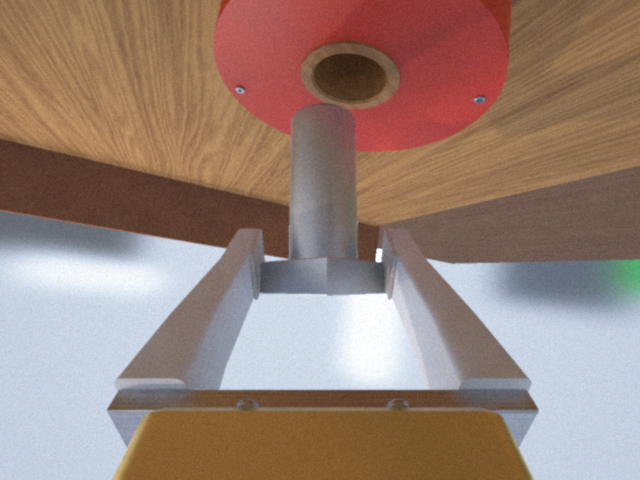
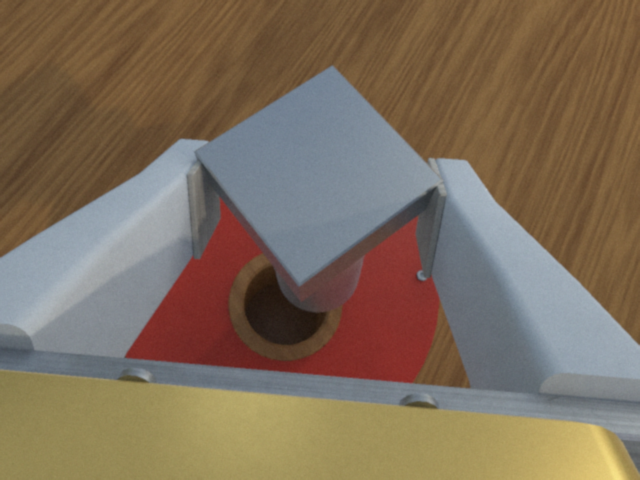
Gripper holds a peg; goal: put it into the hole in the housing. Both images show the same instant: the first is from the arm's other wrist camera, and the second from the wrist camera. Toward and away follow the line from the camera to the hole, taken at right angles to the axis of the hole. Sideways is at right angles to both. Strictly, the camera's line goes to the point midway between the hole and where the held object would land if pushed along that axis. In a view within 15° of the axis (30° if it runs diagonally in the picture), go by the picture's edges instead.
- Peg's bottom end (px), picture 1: (323, 118)
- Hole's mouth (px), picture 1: (349, 81)
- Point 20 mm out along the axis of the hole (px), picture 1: (344, 120)
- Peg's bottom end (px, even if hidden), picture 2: (318, 273)
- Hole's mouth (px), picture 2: (286, 302)
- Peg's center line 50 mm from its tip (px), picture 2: (317, 223)
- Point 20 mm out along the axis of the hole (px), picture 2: (290, 290)
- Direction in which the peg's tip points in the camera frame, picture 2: [0.00, 0.36, 0.93]
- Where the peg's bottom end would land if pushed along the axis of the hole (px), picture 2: (313, 284)
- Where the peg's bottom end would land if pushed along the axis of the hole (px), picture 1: (327, 90)
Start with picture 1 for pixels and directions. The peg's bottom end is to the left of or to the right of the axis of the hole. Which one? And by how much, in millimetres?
Left, 10.0 mm
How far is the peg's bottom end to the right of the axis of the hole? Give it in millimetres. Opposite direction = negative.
-10.0
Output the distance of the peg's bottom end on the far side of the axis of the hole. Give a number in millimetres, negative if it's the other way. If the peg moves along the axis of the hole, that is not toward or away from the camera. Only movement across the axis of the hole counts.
9.5
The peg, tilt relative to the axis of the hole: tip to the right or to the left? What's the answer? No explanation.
Left
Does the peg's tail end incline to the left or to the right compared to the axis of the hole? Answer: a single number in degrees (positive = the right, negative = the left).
7.7
